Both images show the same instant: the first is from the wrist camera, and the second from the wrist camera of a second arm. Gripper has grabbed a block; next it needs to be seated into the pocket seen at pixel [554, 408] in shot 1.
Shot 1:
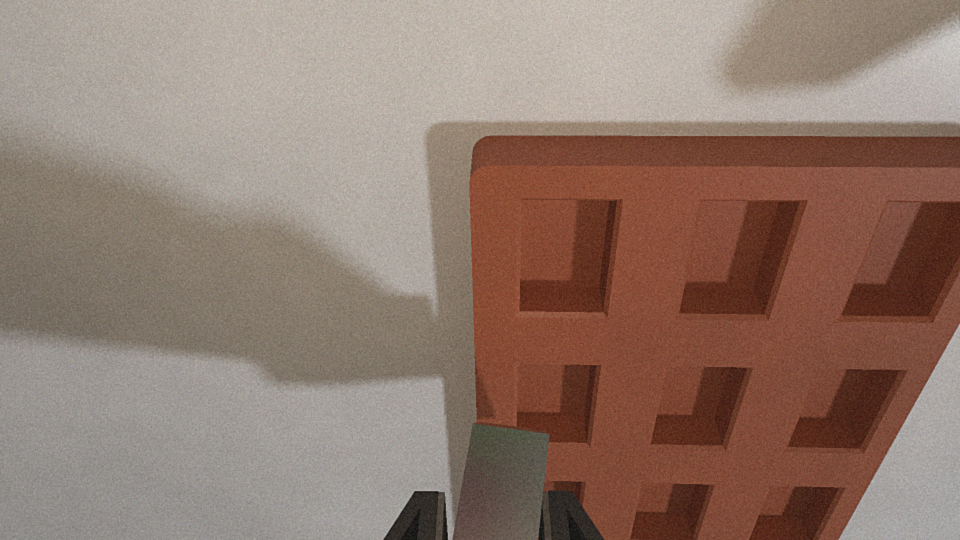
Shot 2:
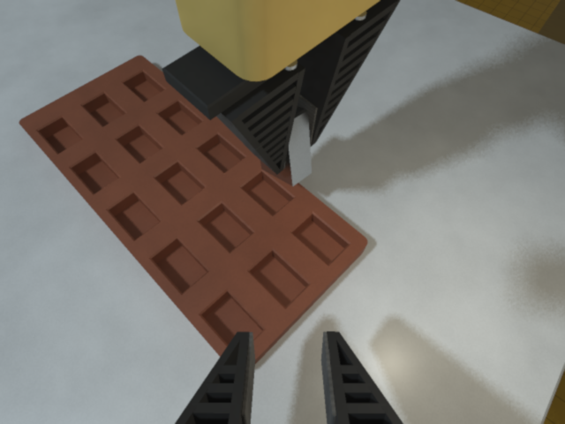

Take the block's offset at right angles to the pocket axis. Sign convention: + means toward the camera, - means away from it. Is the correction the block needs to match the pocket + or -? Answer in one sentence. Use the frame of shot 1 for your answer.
The correction is -.
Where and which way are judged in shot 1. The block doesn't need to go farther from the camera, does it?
Yes, it does.
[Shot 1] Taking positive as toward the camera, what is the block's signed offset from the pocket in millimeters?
+6.5 mm
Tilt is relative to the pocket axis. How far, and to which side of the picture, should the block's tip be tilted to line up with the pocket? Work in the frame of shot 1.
8° to the left
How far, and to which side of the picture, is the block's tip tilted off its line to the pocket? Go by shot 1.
8° to the right
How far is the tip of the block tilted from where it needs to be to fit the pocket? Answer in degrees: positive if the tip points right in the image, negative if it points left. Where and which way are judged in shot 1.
+8°
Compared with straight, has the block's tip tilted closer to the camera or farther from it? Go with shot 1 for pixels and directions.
Closer to the camera.
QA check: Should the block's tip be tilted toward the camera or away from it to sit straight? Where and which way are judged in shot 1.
The tip should be tilted 17° away from the camera.
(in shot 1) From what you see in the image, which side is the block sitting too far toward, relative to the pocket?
The left
